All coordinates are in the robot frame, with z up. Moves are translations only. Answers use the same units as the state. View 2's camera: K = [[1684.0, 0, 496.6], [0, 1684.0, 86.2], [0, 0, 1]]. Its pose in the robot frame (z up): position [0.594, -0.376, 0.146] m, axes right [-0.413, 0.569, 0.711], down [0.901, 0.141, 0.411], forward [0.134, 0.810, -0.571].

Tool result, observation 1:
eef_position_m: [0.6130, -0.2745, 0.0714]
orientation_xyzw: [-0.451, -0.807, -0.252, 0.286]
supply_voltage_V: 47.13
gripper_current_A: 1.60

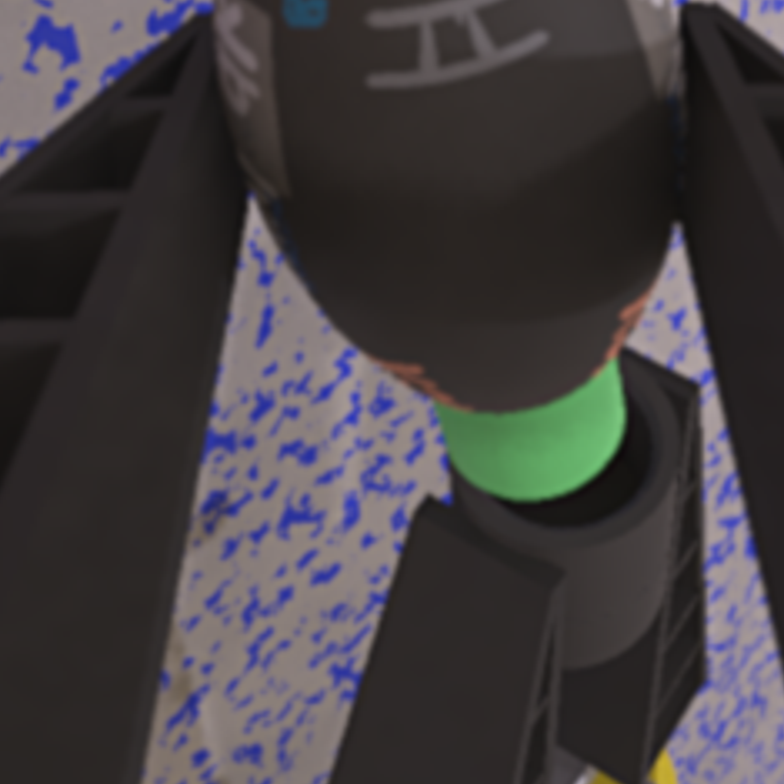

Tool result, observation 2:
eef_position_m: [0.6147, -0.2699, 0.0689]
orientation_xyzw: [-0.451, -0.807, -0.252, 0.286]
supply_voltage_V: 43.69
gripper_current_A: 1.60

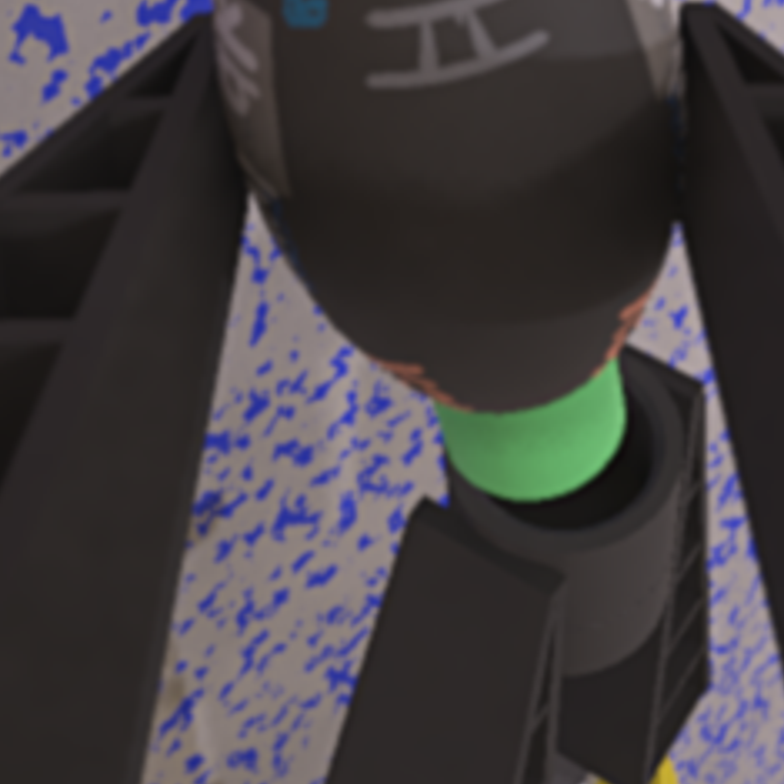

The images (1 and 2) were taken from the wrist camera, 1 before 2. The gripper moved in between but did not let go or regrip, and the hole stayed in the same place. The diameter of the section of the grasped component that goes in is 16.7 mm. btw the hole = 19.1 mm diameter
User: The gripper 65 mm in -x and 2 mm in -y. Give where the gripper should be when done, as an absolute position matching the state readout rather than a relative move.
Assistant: [0.5497, -0.2719, 0.0689]
